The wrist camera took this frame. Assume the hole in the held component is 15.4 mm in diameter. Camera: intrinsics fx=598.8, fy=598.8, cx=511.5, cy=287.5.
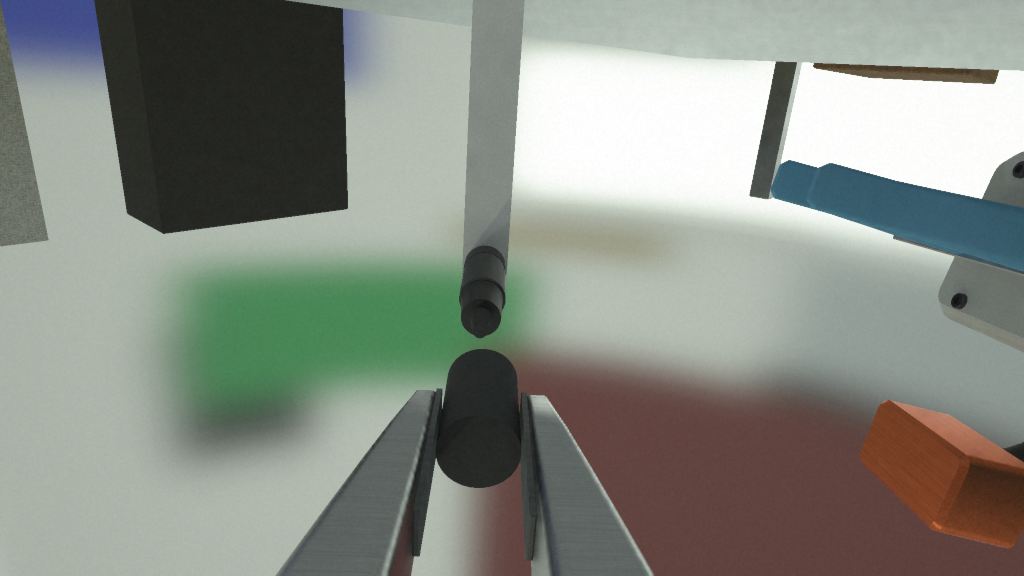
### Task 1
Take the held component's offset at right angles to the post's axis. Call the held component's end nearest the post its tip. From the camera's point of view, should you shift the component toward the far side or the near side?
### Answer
The near side
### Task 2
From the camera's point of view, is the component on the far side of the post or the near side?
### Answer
The far side
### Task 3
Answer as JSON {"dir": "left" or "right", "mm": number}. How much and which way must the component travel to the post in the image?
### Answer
{"dir": "left", "mm": 1.5}
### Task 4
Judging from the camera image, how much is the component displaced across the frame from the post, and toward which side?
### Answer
1.5 mm toward the right
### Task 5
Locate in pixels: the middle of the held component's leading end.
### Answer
(482, 379)
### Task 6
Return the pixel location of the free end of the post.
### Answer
(479, 331)
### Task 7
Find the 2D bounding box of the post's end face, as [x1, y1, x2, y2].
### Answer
[472, 325, 487, 338]
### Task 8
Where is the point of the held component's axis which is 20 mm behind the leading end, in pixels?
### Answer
(480, 423)
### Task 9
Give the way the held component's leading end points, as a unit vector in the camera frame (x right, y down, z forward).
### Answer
[-0.02, -0.34, 0.94]
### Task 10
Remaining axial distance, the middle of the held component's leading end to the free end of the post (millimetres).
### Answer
24.7 mm
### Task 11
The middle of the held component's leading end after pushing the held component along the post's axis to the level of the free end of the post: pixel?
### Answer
(484, 339)
